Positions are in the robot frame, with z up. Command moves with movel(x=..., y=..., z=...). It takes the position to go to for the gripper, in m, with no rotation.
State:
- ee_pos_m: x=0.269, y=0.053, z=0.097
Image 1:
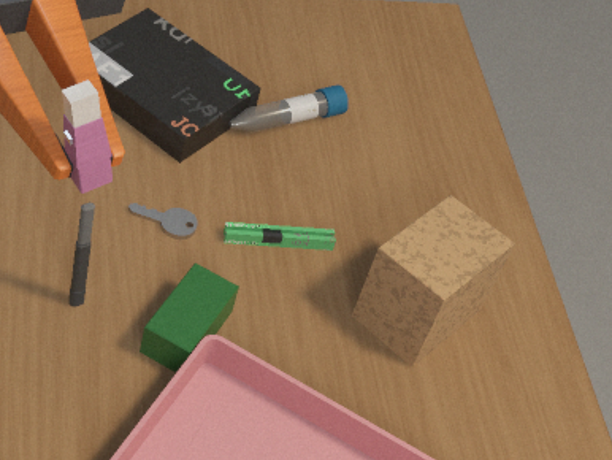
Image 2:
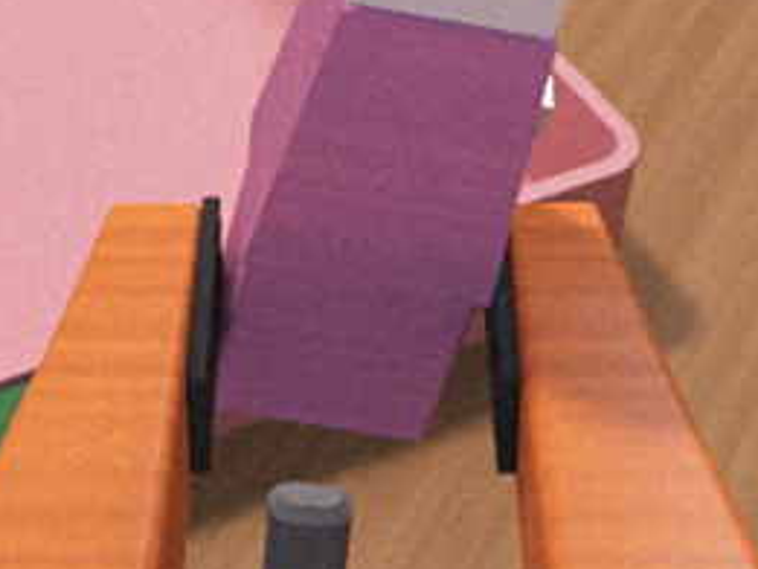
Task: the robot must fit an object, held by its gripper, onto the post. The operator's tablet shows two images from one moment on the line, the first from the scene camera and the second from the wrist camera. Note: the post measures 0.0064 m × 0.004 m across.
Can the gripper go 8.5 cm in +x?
movel(x=0.354, y=0.053, z=0.097)
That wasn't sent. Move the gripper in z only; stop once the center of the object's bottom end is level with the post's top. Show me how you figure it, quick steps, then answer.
Now at x=0.269, y=0.053, z=0.097
Move by x=0.000, y=0.000, z=-0.016
x: 0.269 + 0.000 = 0.269
y: 0.053 + 0.000 = 0.053
z: 0.097 - 0.016 = 0.081
Answer: movel(x=0.269, y=0.053, z=0.081)
